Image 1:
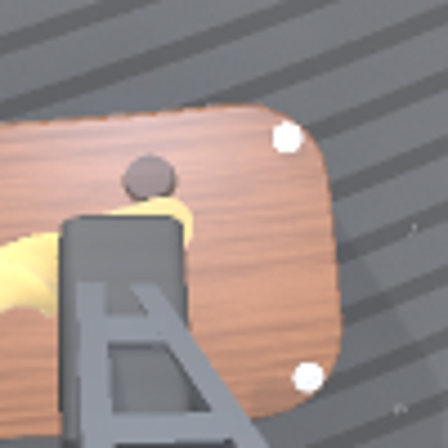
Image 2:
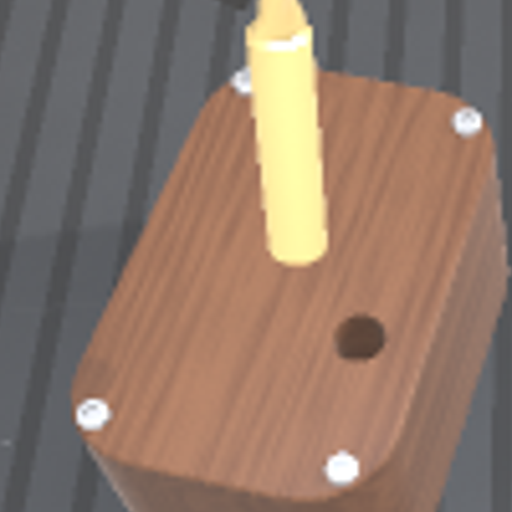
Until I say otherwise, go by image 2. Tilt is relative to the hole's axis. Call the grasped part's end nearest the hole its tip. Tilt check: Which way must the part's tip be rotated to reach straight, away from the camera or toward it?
The tip must be rotated 12° away from the camera.
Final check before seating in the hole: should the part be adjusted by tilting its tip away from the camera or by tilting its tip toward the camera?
It should be adjusted by tilting its tip 12° away from the camera.
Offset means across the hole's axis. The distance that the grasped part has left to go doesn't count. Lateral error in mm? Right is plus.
-4.2 mm
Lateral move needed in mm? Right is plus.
4.2 mm
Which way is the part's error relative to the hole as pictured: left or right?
Left
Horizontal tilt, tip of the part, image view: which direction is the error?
Left
